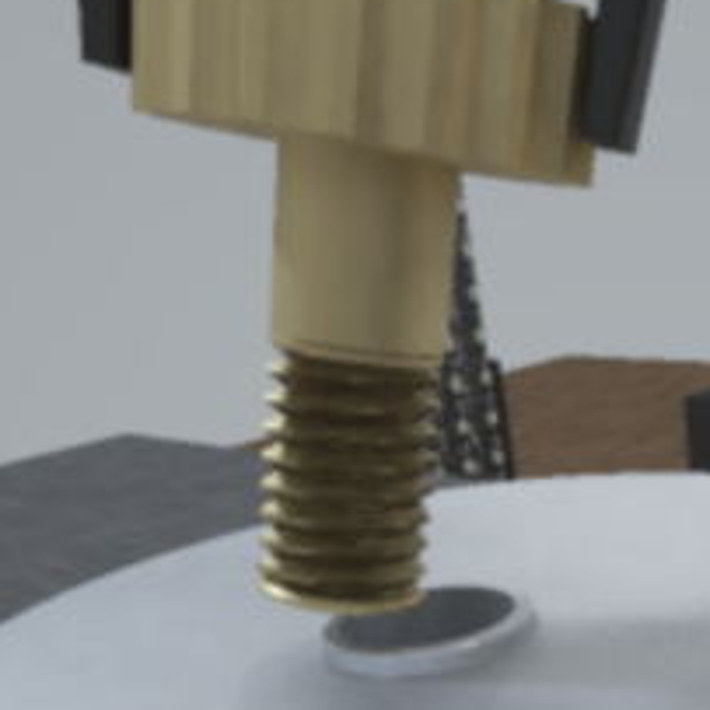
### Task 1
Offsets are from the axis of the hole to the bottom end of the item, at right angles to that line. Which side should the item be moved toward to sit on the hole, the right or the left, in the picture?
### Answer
right

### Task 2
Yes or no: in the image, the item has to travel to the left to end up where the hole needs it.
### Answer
No

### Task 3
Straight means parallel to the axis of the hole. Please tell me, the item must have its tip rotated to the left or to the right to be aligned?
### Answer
To the right.

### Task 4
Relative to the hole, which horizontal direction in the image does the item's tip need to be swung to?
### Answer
Right

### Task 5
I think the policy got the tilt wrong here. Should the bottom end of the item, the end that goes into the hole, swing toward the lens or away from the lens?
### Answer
away

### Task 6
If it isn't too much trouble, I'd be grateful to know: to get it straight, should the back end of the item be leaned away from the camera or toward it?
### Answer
Toward

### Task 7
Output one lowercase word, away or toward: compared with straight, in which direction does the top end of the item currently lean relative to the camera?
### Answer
away

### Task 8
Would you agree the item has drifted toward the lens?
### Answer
No
